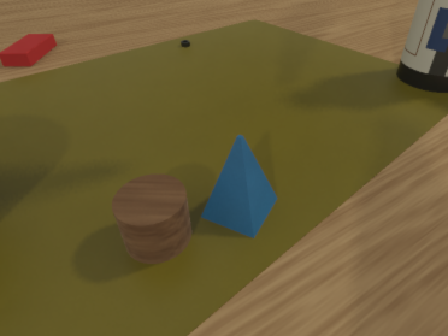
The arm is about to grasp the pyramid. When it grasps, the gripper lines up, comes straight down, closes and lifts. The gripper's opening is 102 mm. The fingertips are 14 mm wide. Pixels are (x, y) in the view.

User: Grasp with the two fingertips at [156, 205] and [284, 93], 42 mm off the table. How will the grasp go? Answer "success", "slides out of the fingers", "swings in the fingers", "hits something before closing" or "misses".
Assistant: success
